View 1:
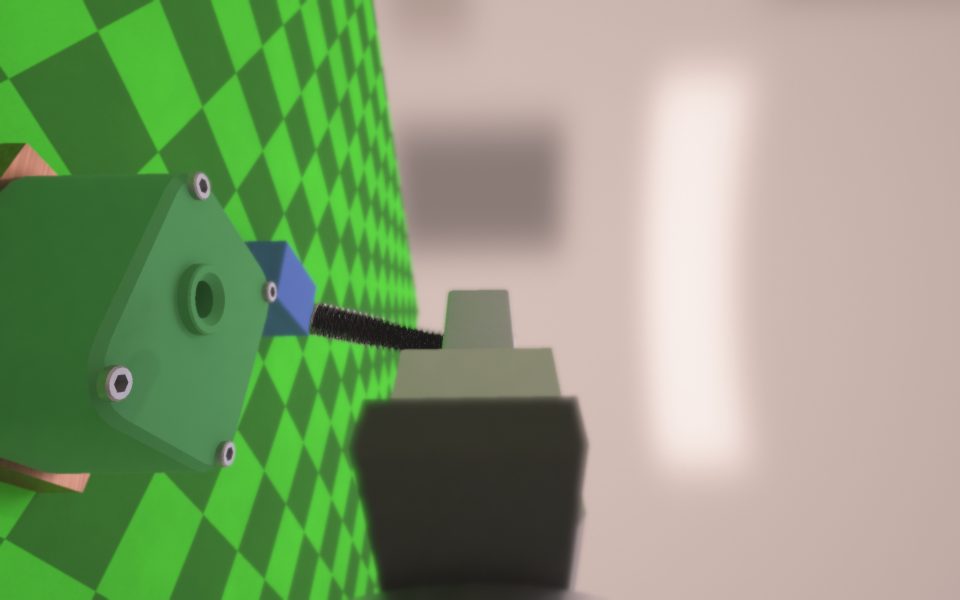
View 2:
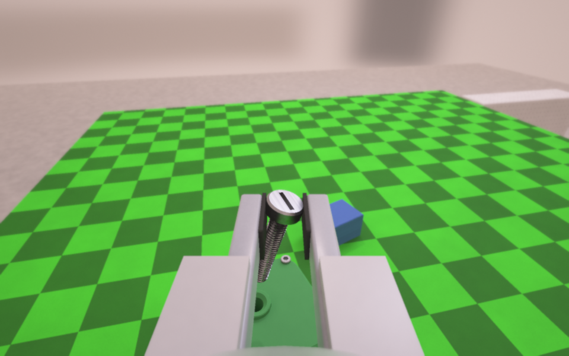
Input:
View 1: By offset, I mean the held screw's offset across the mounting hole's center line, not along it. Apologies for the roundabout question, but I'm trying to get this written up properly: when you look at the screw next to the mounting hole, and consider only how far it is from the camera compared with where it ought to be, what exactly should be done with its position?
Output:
Move it farther from the camera
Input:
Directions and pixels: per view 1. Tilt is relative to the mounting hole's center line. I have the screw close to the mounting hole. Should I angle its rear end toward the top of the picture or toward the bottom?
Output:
Top
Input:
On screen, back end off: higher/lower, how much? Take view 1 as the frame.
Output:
Lower, 14.4°
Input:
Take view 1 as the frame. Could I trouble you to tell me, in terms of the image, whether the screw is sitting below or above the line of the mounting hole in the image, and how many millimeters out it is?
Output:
Below, 4.6 mm
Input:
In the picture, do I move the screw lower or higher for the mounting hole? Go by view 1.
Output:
Move it higher in the picture.
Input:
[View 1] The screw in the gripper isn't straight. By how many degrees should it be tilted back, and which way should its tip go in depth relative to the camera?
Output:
7.4°, tip away from the camera
